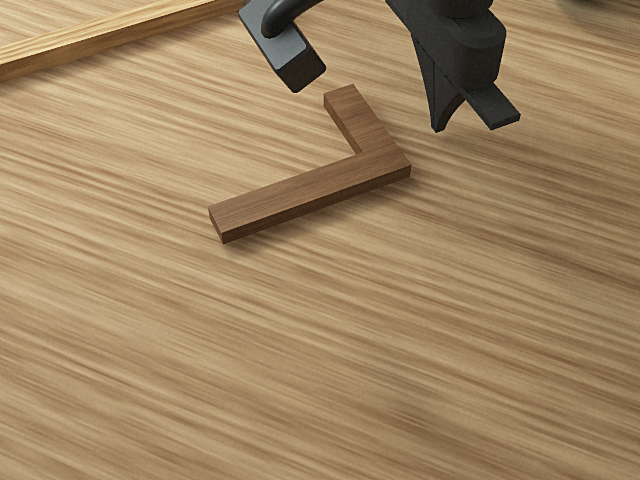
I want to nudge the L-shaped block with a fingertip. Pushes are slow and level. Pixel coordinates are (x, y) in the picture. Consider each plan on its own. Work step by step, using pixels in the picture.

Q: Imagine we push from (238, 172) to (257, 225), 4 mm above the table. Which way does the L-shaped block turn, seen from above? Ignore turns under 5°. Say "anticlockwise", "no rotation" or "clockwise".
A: Center of mass: (326, 168)
Looking along the push, its line passes 55 mm right of the center of mass.
Pushing on the right turns it counterclockwise.
Answer: anticlockwise

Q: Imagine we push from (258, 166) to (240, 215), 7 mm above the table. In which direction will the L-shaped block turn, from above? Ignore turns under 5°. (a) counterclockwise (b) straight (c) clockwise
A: Center of mass: (326, 168)
Looking along the push, its line passes 43 mm right of the center of mass.
Pushing on the right turns it counterclockwise.
Answer: a

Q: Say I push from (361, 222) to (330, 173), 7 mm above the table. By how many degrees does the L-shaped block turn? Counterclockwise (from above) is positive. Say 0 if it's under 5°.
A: Center of mass: (326, 168)
The line of the push goes through the center of mass.
That leaves almost no lever to turn it.
Answer: 0

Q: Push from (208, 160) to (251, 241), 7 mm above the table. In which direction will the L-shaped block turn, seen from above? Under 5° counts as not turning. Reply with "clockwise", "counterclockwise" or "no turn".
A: Center of mass: (326, 168)
Looking along the push, its line passes 67 mm right of the center of mass.
Pushing on the right turns it counterclockwise.
Answer: counterclockwise

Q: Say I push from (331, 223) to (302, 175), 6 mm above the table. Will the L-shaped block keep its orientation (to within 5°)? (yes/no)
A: Center of mass: (326, 168)
Looking along the push, its line passes 17 mm left of the center of mass.
Pushing on the left turns it clockwise.
Answer: no
